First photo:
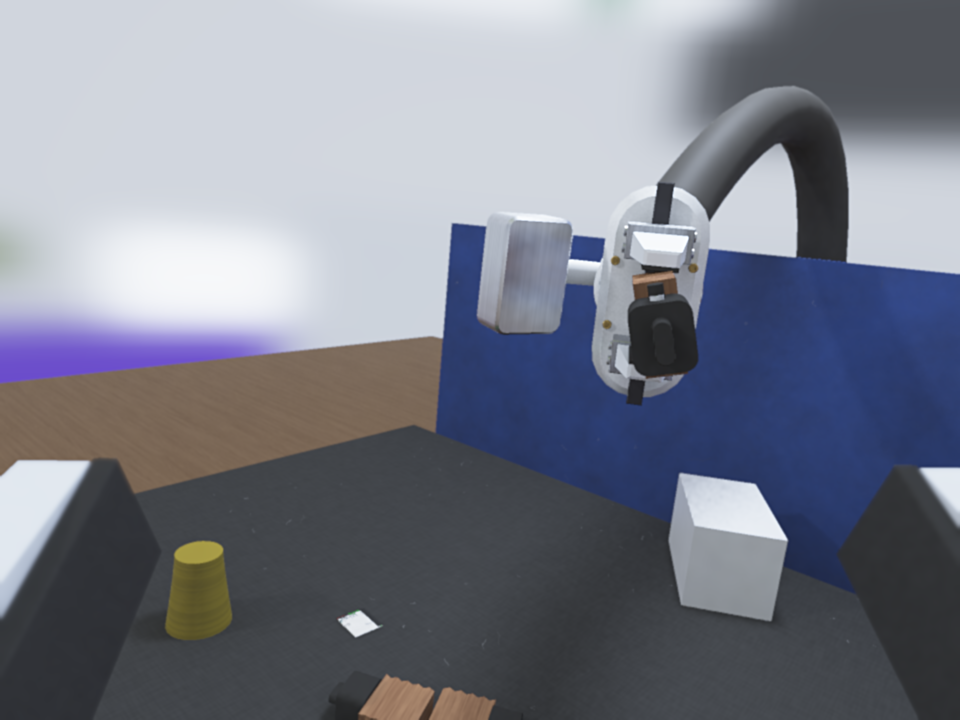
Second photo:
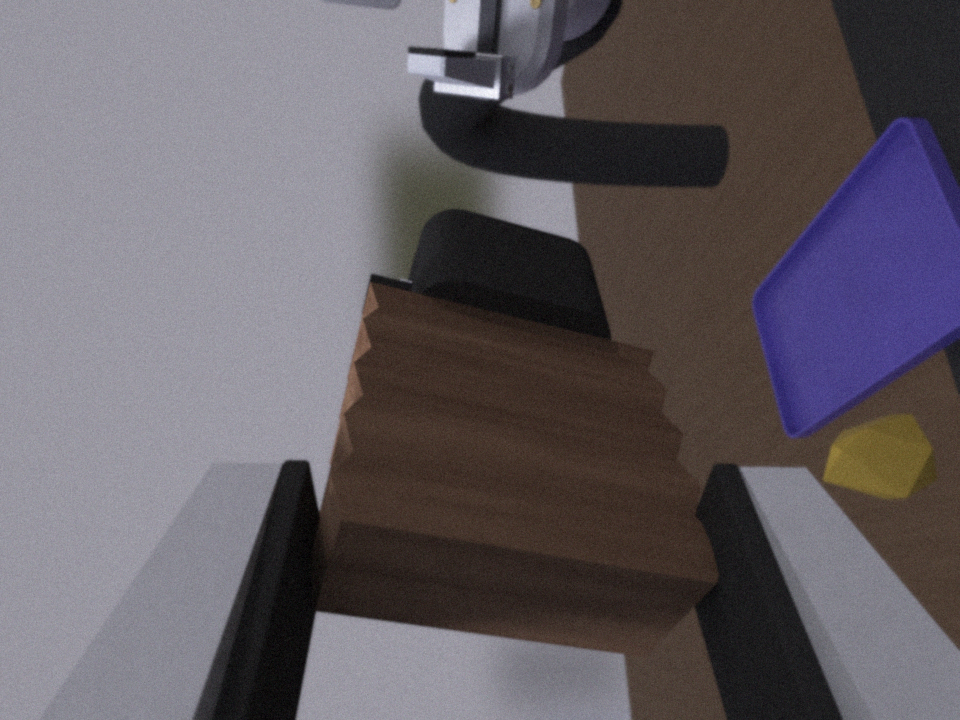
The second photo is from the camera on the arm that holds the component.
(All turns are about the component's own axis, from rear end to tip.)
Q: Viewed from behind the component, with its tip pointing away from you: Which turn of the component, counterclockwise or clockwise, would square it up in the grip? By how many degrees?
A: 15 deg counterclockwise
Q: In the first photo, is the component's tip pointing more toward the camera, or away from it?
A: Toward
